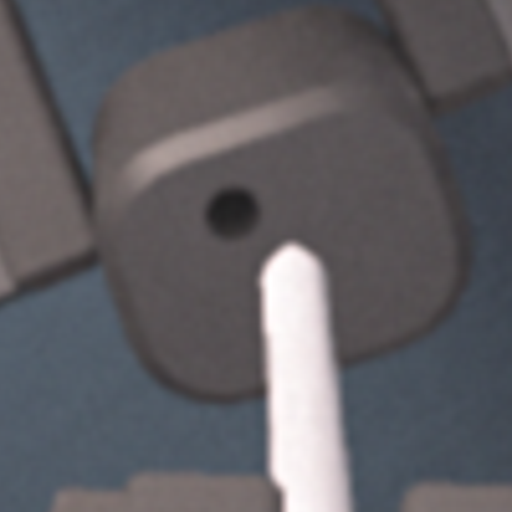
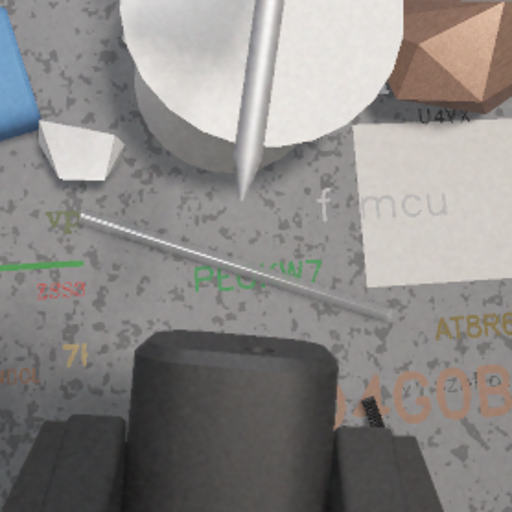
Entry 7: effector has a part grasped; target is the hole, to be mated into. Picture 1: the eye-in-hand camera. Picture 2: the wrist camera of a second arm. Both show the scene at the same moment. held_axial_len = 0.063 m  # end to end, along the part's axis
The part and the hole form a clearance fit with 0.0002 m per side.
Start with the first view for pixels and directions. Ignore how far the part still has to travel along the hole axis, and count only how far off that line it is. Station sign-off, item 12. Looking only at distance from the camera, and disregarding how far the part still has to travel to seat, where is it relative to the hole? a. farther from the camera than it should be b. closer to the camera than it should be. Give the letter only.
b

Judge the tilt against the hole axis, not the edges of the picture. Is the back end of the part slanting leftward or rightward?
It slants leftward.

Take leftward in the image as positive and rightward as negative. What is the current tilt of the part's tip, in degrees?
-3.7°

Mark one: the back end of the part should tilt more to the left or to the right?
right

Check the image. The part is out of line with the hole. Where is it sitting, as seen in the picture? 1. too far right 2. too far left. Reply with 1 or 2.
1

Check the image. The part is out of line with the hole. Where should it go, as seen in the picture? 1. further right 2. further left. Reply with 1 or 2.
2

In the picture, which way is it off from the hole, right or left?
right
